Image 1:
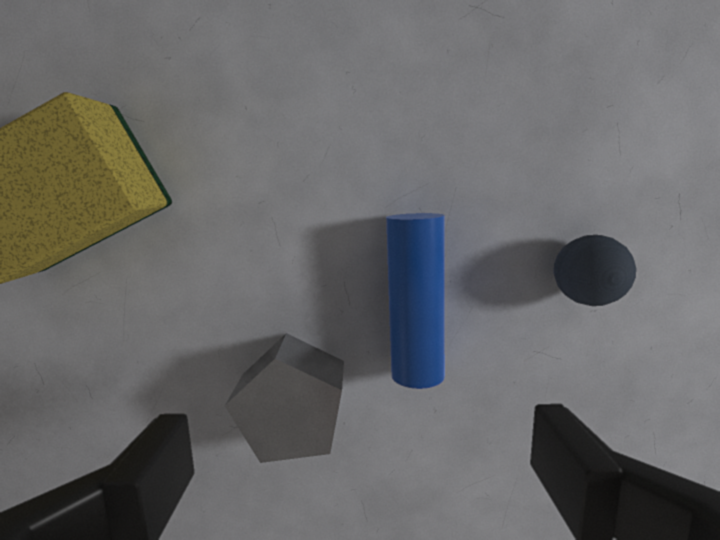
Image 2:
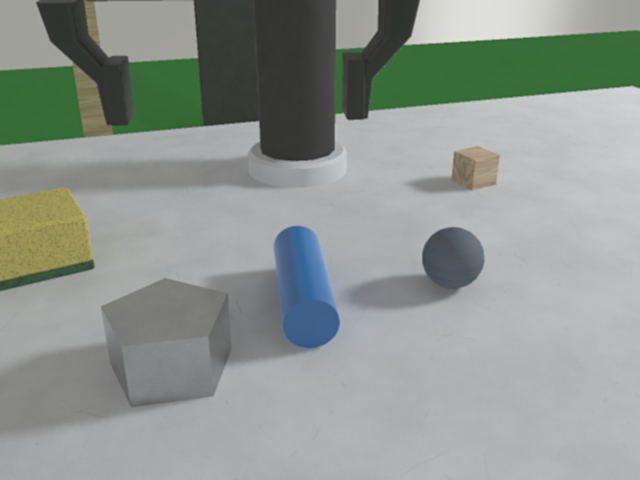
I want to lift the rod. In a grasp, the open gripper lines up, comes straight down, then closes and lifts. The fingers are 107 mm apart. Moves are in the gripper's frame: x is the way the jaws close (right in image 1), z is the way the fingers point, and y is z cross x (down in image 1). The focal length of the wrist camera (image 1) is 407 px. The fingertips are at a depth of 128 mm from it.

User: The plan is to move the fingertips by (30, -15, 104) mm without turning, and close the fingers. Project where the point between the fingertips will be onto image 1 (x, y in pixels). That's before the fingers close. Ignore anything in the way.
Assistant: (412, 296)

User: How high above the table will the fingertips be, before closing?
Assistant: 17 mm

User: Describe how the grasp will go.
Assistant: It's held firmly, and lifts cleanly.

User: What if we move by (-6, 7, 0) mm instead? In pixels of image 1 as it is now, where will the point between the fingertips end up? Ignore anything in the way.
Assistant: (342, 459)

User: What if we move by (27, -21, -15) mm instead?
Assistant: (462, 402)

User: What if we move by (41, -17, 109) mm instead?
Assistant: (430, 289)

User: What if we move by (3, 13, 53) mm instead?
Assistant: (368, 390)

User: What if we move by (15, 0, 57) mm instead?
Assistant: (392, 359)

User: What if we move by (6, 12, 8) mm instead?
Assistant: (380, 455)

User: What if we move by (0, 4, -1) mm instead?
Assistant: (362, 453)
